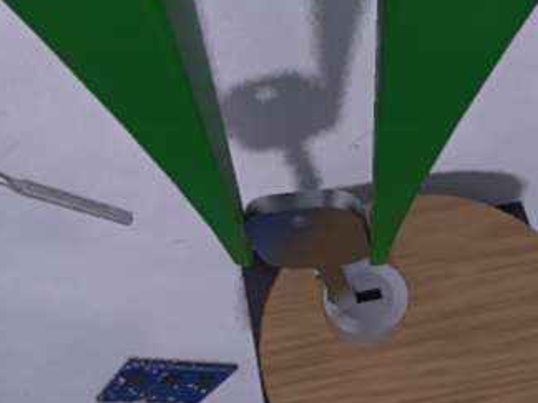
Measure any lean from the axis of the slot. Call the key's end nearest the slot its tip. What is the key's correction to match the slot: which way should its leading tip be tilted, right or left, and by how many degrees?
Left, 10 degrees

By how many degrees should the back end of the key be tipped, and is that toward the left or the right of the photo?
10°, toward the right.

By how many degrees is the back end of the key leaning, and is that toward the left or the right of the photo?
10°, toward the left.

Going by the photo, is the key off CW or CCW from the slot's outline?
It's off 12° CW.

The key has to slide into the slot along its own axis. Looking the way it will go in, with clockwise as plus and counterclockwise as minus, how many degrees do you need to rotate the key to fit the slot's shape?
-12°

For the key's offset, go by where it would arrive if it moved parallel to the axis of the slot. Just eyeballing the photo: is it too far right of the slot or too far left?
It's too far left.

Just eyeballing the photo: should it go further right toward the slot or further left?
It should go further right.

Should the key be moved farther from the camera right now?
Yes

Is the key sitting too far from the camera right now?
No

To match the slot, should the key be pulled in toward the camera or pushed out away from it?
Pushed out
